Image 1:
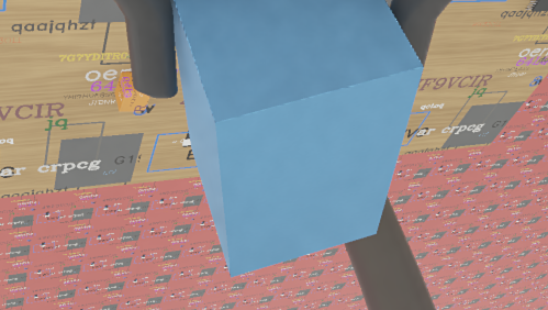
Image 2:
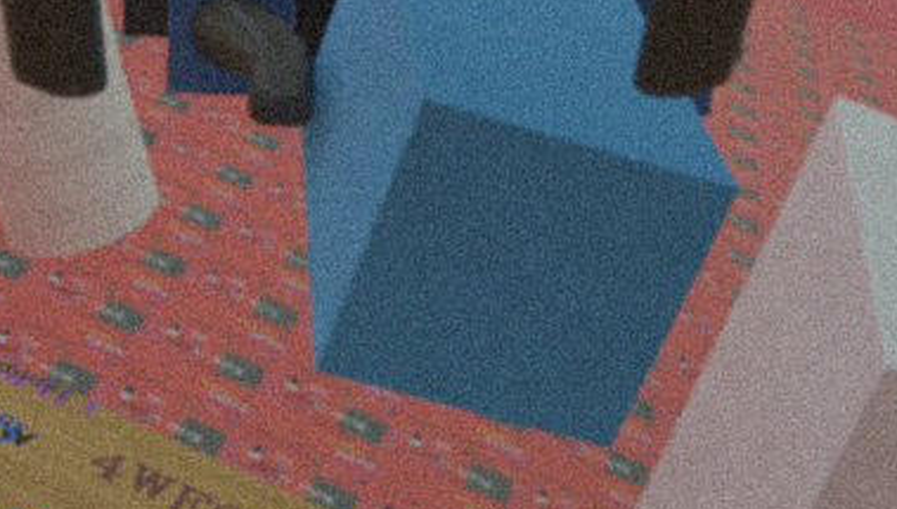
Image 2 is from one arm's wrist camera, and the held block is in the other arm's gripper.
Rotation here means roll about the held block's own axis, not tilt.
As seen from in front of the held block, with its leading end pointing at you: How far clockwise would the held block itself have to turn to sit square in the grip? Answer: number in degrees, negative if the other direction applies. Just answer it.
-16
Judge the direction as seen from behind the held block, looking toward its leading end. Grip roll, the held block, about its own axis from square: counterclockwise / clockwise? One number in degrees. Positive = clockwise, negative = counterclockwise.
-16
